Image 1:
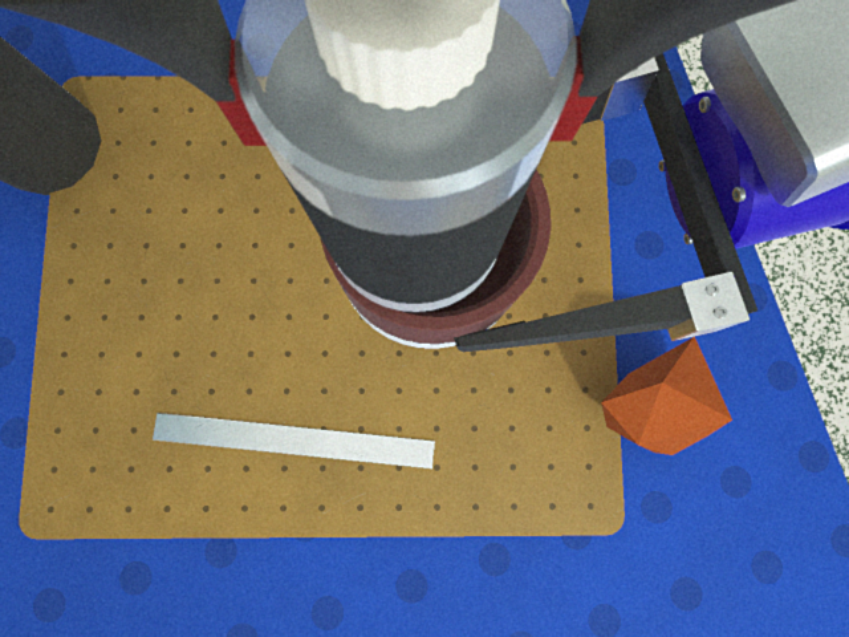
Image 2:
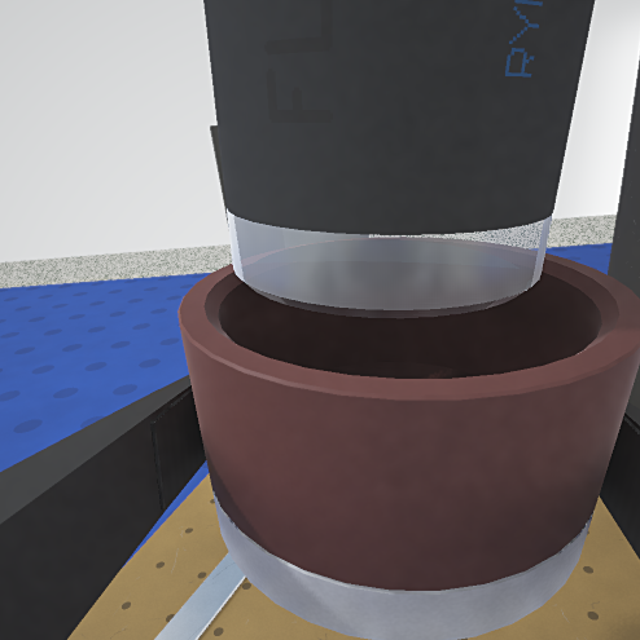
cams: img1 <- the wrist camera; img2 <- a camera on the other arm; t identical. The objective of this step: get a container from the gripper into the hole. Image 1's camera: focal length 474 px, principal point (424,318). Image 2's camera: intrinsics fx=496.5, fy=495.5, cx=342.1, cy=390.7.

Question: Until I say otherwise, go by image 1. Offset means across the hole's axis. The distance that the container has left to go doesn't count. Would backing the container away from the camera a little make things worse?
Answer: No
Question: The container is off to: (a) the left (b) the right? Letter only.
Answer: a
